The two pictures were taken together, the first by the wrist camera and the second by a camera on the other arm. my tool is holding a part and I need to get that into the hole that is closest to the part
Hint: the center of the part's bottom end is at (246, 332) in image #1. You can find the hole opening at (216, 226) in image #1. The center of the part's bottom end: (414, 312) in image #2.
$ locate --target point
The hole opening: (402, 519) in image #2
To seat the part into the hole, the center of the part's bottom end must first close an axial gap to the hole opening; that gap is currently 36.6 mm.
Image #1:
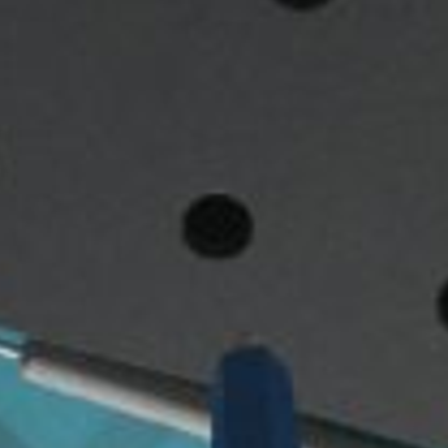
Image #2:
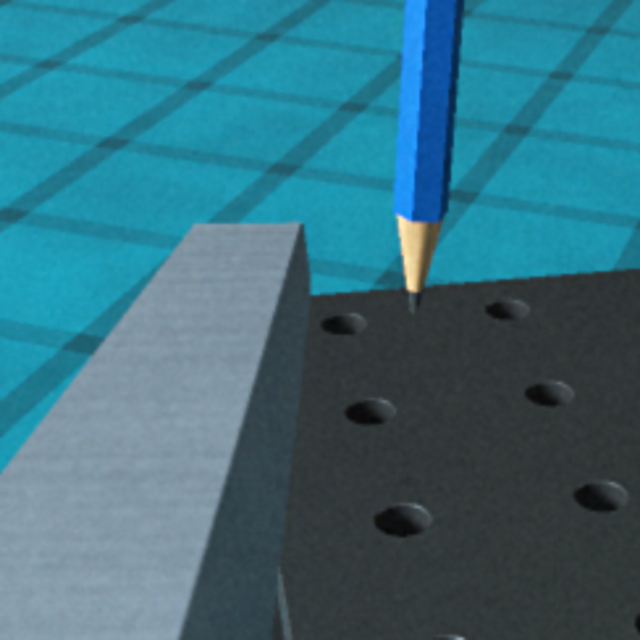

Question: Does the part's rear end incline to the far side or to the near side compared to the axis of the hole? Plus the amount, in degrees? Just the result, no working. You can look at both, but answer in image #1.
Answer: 3.2° to the near side
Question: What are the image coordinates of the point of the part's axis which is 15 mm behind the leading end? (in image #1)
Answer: (250, 380)
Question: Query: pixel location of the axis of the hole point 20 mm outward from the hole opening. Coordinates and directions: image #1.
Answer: (214, 280)
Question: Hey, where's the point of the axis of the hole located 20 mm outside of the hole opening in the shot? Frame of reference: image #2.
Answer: (402, 405)
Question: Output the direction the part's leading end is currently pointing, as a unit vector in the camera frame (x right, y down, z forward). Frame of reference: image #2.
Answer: [-0.10, 0.88, 0.46]
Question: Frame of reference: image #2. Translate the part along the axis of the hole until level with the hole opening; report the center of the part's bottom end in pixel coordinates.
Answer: (413, 531)
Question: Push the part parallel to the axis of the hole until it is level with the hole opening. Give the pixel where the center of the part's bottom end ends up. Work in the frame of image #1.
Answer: (246, 225)
